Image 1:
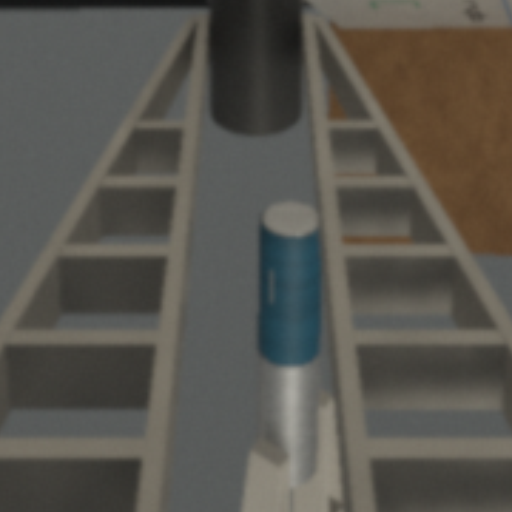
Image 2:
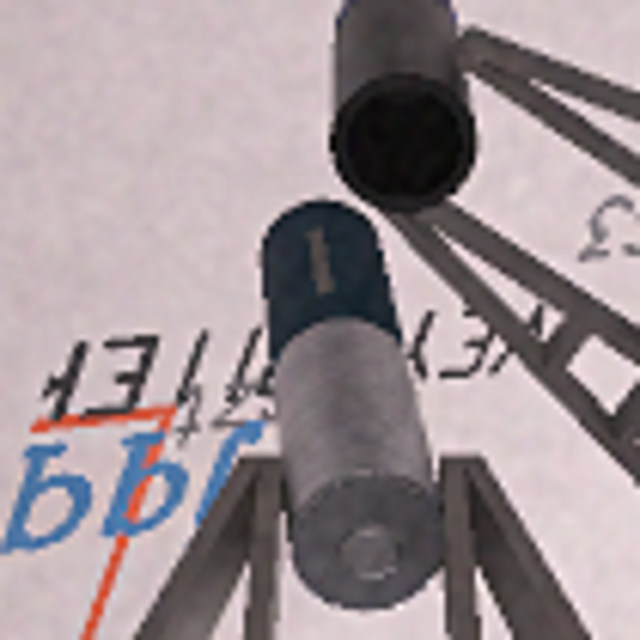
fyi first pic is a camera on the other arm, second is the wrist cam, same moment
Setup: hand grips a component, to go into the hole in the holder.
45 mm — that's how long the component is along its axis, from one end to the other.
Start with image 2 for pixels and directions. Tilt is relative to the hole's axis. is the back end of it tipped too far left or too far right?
right
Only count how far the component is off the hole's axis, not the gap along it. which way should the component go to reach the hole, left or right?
right
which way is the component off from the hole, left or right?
left
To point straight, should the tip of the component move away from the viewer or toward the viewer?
away
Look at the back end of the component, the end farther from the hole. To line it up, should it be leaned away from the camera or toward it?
Toward it
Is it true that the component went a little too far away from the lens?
Yes
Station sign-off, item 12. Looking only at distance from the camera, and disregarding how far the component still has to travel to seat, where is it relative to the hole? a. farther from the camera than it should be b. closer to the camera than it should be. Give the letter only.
a
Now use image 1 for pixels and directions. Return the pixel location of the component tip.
(291, 218)
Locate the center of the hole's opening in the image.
(256, 109)
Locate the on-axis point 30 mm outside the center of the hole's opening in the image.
(256, 278)
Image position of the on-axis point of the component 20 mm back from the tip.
(289, 331)
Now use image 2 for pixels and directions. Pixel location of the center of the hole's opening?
(404, 143)
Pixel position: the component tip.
(320, 254)
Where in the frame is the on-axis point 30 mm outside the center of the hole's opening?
(412, 267)
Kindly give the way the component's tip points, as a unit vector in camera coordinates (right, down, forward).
[-0.07, -0.25, 0.97]
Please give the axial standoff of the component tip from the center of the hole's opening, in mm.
23.0
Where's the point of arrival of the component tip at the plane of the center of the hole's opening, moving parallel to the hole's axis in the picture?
(324, 161)
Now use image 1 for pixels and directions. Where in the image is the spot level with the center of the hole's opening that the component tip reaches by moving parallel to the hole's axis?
(292, 91)
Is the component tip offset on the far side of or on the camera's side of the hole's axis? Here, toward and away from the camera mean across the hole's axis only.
far side
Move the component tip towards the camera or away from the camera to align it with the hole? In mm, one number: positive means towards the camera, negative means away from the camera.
5.4
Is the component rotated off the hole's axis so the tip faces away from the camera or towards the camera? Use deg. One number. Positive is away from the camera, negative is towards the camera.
6
